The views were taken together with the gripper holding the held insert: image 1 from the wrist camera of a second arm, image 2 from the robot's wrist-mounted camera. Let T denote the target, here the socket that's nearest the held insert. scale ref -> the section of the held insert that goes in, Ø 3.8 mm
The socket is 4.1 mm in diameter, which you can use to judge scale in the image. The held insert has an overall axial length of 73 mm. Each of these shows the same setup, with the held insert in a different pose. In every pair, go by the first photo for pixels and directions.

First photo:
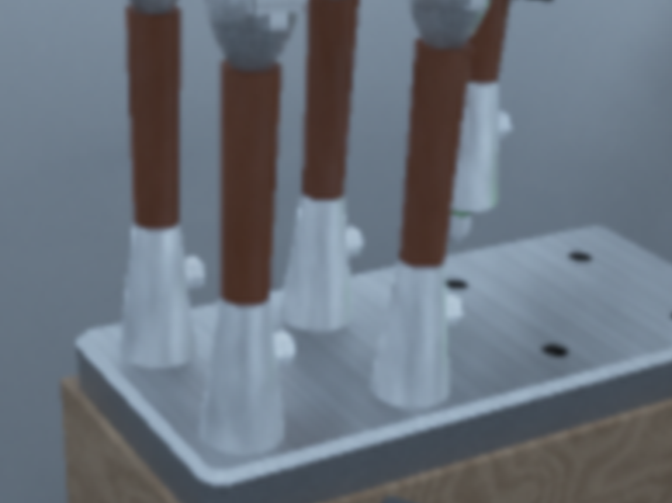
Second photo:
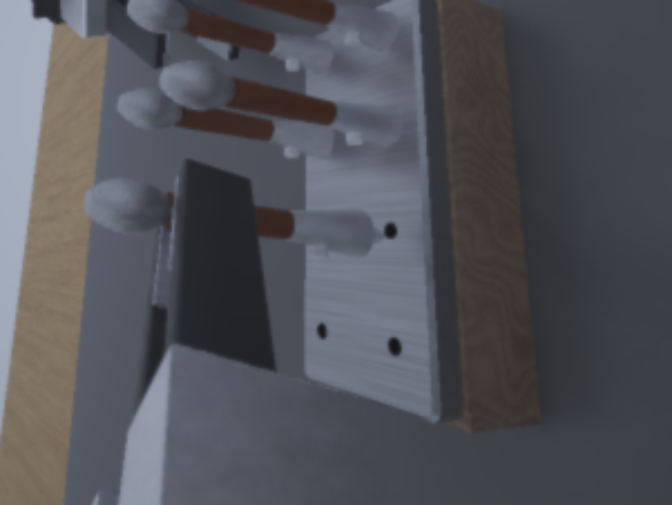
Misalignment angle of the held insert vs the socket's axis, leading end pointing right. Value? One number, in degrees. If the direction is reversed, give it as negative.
-0.9

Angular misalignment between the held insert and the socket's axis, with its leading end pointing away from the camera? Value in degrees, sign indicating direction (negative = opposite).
3.2

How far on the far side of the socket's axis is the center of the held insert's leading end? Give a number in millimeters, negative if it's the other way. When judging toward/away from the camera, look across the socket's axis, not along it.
3.9

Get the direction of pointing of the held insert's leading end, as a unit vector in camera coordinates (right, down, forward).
[-0.07, 0.81, 0.58]

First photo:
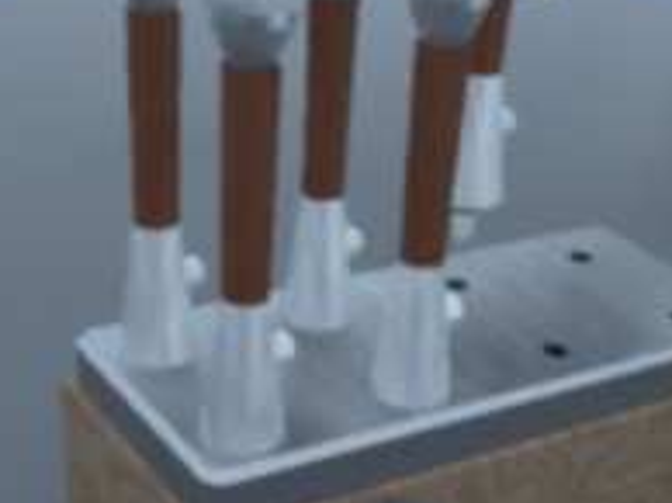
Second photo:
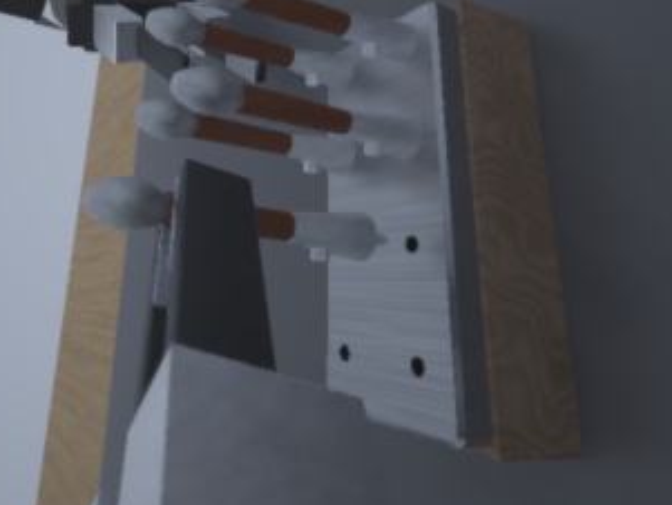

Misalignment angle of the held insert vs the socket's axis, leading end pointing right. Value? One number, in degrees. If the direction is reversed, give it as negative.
-0.3

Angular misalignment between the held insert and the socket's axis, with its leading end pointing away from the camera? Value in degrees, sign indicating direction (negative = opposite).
-0.1

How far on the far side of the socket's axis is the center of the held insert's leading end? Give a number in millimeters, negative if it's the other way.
0.0

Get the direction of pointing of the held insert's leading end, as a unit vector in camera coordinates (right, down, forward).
[-0.07, 0.84, 0.53]

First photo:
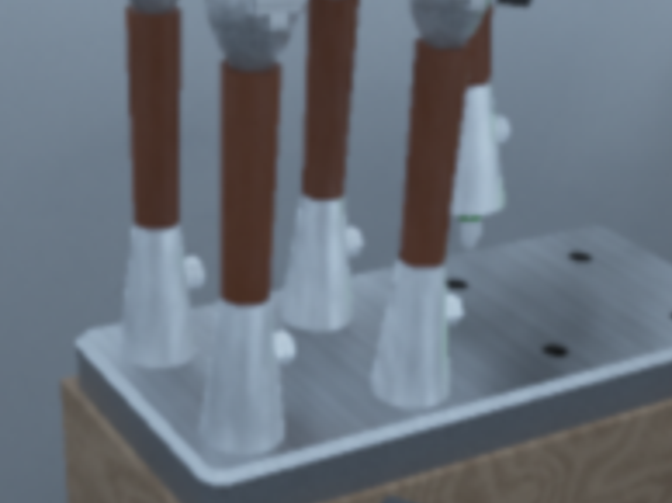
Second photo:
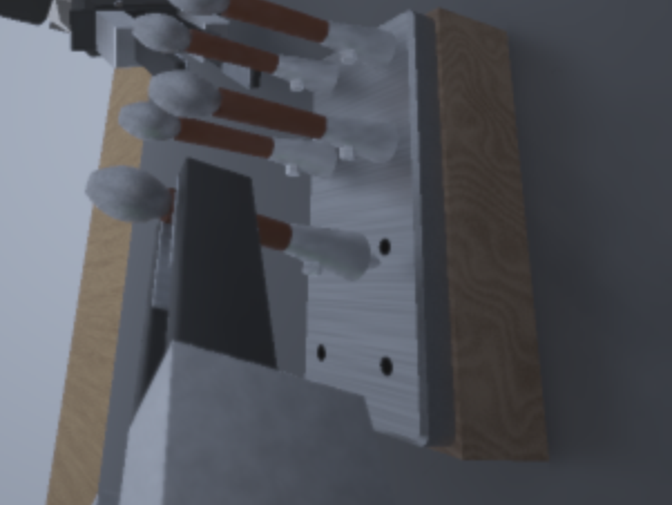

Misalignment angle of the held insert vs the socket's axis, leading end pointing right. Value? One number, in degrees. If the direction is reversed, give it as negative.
6.1

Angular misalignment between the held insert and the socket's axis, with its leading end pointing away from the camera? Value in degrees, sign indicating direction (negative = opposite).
-0.2

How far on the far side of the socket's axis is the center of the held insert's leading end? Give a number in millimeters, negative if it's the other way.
5.3

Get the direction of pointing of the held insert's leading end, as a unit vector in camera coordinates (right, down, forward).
[0.04, 0.85, 0.52]

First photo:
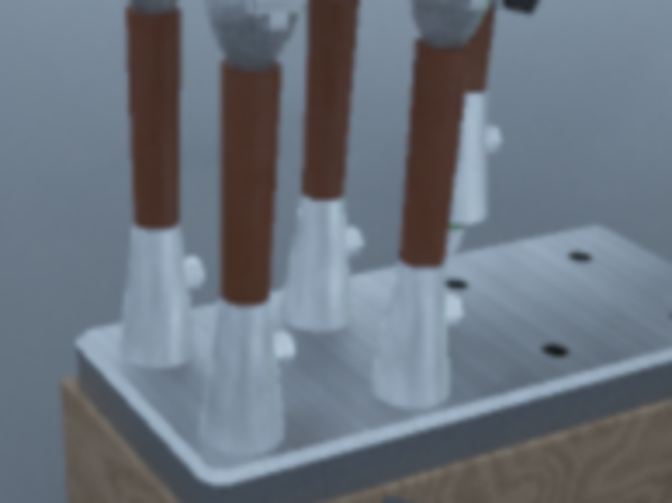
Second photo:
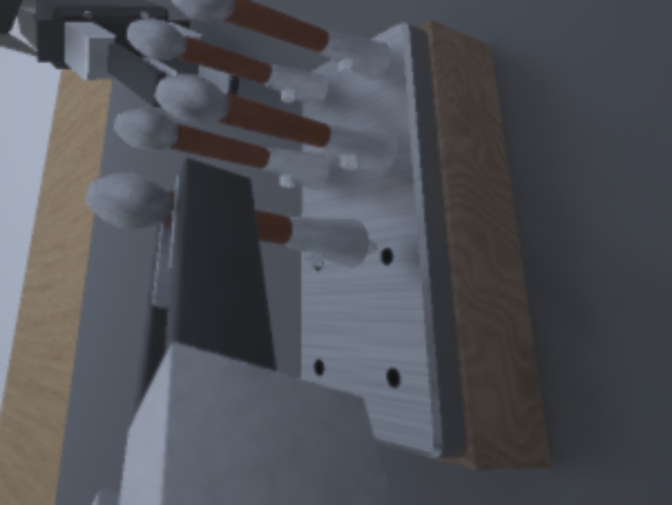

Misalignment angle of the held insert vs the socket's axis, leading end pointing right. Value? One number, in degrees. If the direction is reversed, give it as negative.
0.3

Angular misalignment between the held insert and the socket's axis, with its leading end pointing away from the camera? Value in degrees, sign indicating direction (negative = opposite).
0.0

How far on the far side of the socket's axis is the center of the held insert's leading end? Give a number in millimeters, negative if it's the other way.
0.3

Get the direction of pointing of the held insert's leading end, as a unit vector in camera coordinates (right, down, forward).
[-0.06, 0.84, 0.53]

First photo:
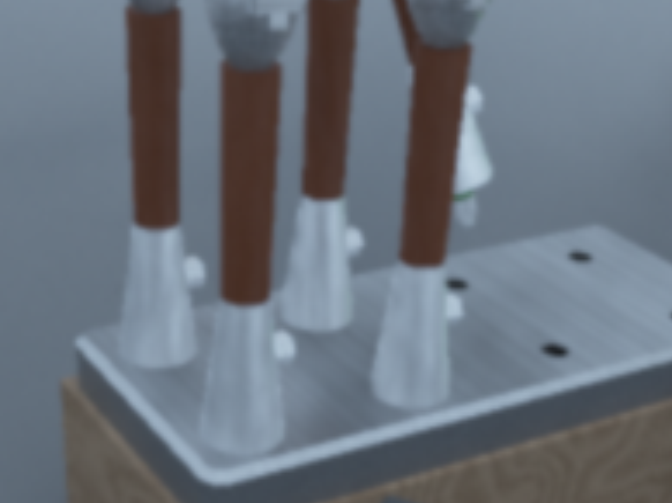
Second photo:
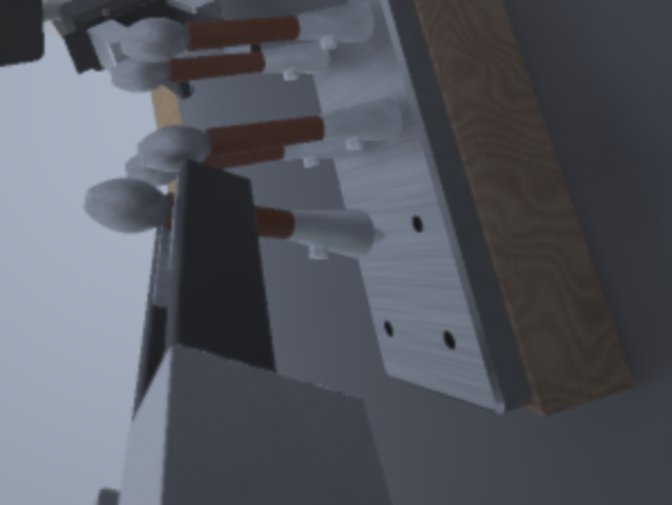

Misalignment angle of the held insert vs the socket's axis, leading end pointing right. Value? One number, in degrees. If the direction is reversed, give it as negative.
19.1

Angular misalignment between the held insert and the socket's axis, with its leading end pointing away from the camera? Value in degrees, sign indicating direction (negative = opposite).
-0.6

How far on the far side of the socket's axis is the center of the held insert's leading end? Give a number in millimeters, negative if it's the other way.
0.8

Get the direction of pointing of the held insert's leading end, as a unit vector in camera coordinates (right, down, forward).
[0.26, 0.84, 0.48]

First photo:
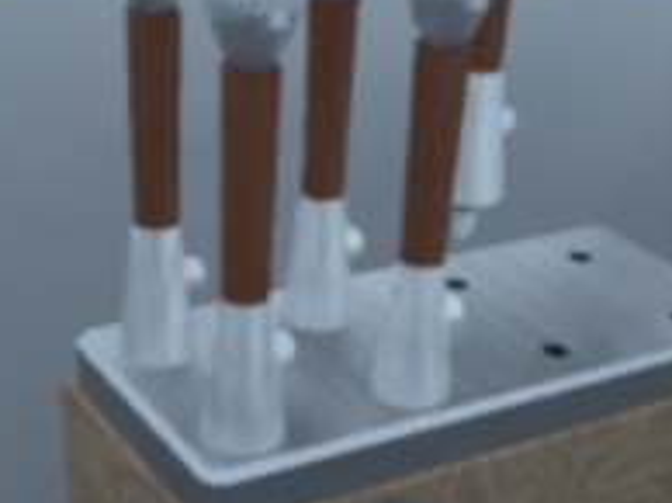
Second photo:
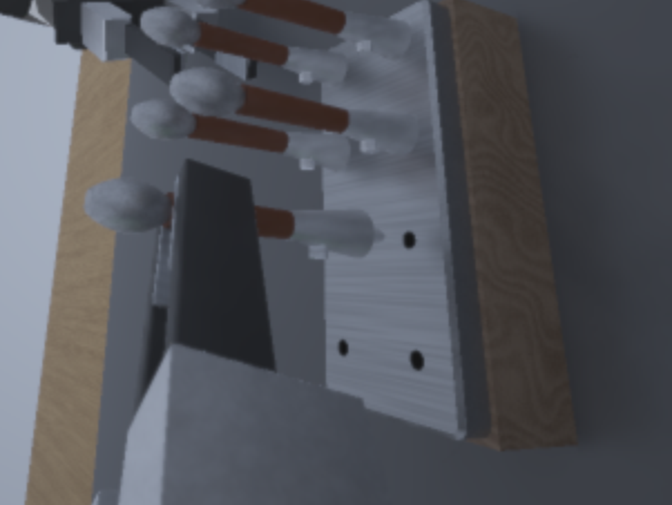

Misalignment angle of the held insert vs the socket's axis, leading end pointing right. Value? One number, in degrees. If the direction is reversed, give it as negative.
0.0

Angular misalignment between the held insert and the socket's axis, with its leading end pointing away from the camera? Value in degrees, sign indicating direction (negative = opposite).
0.0

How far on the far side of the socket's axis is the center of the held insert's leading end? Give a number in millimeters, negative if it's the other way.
-0.1

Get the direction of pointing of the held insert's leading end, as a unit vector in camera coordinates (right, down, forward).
[-0.06, 0.84, 0.53]
